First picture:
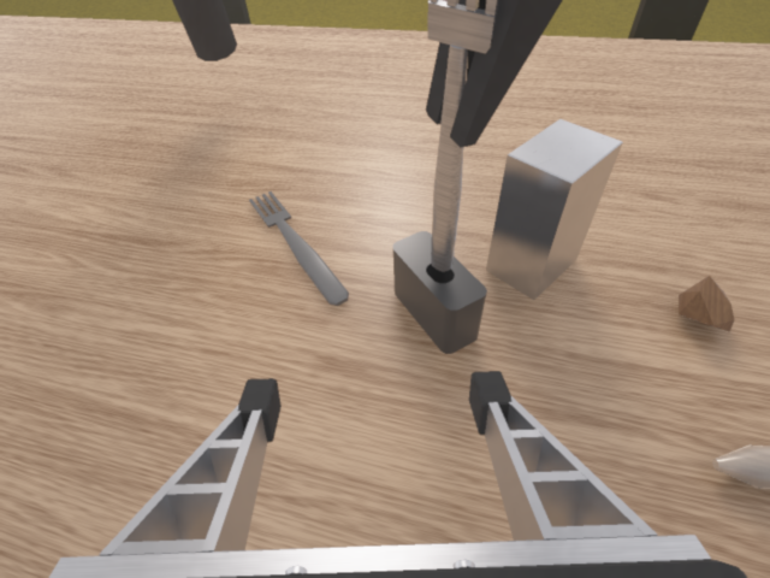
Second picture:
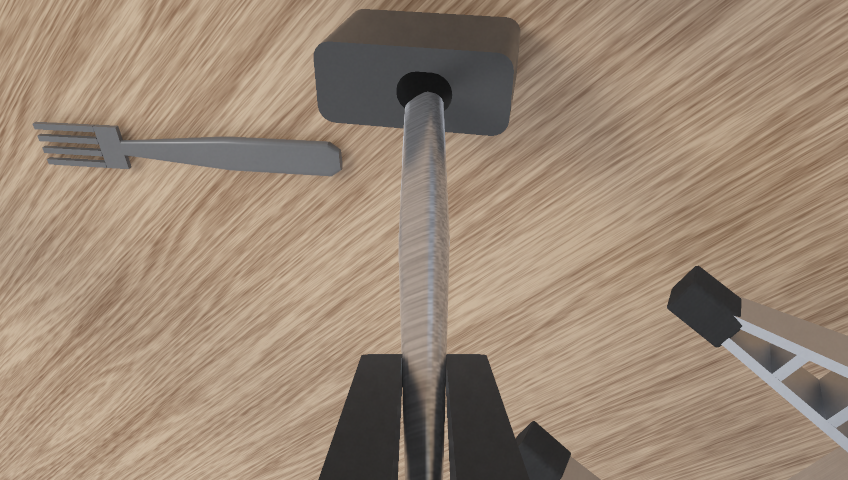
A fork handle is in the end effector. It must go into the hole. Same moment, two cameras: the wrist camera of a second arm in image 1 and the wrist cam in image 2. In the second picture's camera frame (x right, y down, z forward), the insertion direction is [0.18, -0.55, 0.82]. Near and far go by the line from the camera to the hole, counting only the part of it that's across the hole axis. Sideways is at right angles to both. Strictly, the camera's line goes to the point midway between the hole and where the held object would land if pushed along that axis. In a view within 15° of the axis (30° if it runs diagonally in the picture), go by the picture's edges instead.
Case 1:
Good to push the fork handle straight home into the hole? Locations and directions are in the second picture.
No. Tilt the fork handle's back end 13 degrees left and 3 degrees toward the camera, pivoting on its leading end. Turn it 30 degrees clockwise, as seen from its back end. Then slide it straight in.

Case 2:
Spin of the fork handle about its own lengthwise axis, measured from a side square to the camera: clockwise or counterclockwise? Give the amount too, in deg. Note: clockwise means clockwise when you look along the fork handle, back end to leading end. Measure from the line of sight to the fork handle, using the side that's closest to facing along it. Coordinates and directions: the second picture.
30 degrees counterclockwise

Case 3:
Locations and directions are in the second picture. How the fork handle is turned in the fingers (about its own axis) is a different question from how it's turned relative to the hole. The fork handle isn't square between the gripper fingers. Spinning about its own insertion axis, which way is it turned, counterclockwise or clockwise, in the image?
counterclockwise
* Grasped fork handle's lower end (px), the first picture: [441, 266]
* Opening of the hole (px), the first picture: [440, 272]
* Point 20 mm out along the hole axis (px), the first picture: [442, 244]
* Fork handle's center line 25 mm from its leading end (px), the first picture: [443, 238]
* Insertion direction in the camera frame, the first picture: [0.06, 0.66, 0.75]
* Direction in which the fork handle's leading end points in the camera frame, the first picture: [0.09, 0.48, 0.87]
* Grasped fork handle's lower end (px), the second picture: [424, 100]
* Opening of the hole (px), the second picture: [424, 93]
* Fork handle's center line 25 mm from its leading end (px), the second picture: [424, 150]
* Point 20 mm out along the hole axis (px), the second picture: [410, 120]
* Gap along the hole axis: 4.9 mm
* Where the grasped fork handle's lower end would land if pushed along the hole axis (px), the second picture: [427, 94]
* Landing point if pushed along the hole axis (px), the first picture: [440, 273]
